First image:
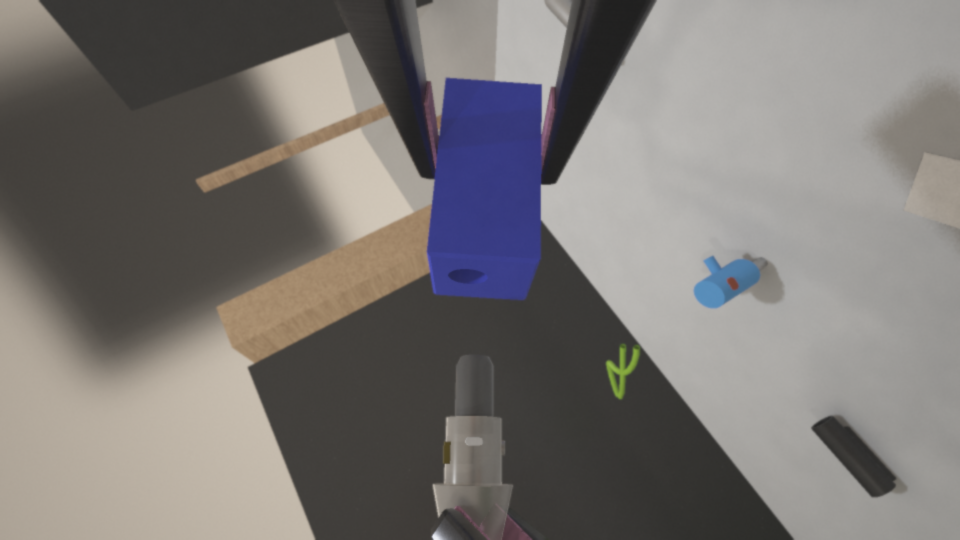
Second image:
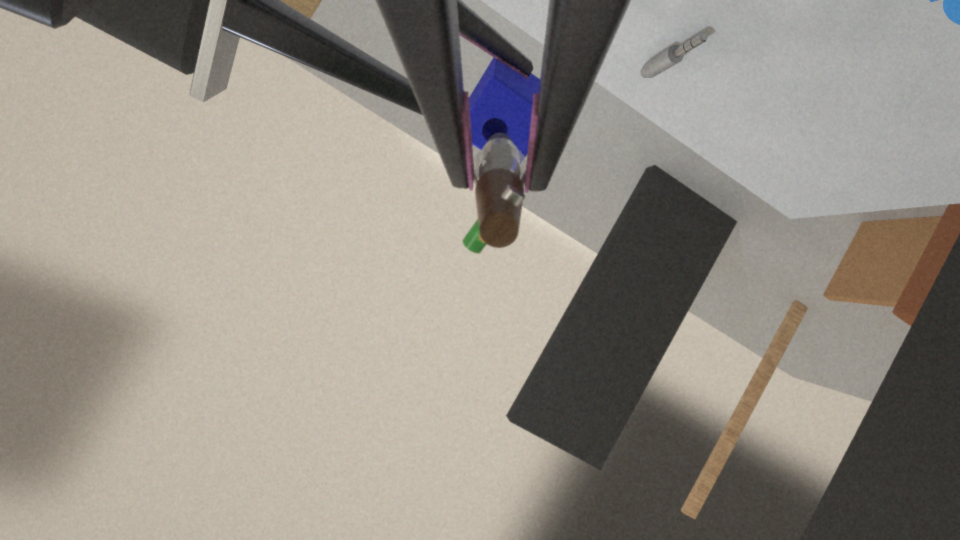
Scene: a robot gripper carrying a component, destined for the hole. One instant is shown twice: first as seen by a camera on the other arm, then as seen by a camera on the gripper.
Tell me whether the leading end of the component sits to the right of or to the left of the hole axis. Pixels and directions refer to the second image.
right
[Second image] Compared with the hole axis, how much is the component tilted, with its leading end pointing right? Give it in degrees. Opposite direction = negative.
-1
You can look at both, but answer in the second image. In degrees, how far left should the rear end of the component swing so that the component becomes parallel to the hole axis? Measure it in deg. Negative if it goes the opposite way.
+1
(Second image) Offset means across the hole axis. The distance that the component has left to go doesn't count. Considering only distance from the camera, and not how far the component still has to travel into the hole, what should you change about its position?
Move it farther from the camera
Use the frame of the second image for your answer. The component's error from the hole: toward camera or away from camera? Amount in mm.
Toward camera, 2 mm.
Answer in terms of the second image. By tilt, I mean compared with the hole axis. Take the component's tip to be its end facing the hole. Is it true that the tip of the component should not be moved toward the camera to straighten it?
No
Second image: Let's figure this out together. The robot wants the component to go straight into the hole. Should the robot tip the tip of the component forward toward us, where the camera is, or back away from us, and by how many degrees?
Forward toward us, 2 degrees.
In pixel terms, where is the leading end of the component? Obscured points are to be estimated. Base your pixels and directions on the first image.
(474, 357)
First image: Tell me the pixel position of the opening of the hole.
(467, 276)
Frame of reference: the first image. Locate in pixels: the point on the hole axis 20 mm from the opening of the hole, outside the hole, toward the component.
(461, 362)
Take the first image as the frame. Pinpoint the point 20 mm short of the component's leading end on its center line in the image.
(473, 454)
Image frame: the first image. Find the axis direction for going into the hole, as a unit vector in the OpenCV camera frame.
[0.05, -0.93, 0.38]
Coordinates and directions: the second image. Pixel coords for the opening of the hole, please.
(495, 131)
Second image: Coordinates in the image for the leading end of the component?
(500, 143)
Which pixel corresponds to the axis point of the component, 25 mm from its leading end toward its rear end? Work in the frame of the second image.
(499, 171)
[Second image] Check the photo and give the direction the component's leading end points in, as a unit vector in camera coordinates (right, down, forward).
[0.03, -0.54, 0.84]
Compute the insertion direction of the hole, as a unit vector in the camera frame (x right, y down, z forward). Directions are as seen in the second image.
[0.06, -0.57, 0.82]
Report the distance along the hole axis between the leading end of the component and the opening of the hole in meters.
0.019 m
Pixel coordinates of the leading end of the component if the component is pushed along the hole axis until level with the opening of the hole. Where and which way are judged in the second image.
(501, 126)
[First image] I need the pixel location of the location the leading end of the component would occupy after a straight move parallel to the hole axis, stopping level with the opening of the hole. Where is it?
(479, 279)
